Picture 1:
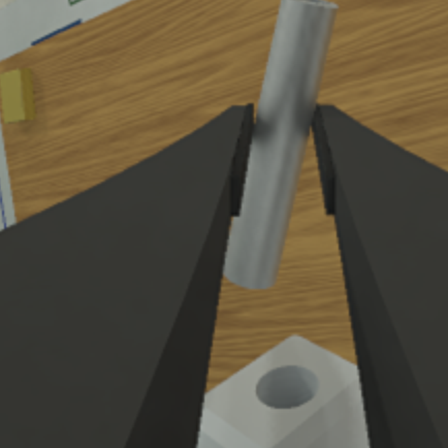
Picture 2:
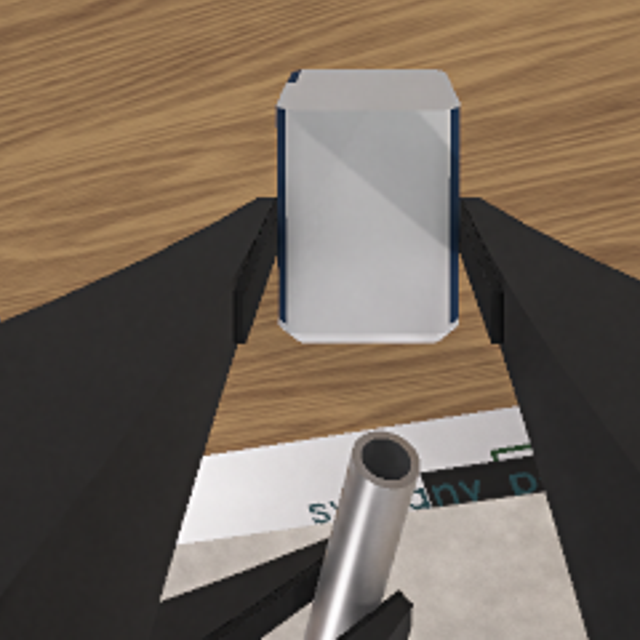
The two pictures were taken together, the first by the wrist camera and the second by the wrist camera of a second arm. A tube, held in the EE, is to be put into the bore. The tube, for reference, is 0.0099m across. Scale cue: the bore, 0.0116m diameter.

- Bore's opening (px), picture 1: (287, 386)
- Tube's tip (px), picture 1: (249, 273)
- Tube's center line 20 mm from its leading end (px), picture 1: (273, 166)
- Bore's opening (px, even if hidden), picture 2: (362, 299)
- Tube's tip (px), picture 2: (386, 458)
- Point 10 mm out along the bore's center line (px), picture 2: (362, 366)
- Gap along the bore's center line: 21.7 mm
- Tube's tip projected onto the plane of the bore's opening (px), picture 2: (386, 310)
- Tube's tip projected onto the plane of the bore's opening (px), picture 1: (260, 388)
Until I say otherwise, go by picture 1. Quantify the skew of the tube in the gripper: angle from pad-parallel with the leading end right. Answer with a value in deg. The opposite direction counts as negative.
-12
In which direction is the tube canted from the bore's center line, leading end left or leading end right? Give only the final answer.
Left
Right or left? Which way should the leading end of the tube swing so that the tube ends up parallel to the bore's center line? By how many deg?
17° right
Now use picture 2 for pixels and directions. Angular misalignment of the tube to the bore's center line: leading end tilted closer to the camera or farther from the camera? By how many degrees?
13° closer
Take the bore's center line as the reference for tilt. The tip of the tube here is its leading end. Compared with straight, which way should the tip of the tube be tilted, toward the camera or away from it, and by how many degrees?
Away from the camera, 13°
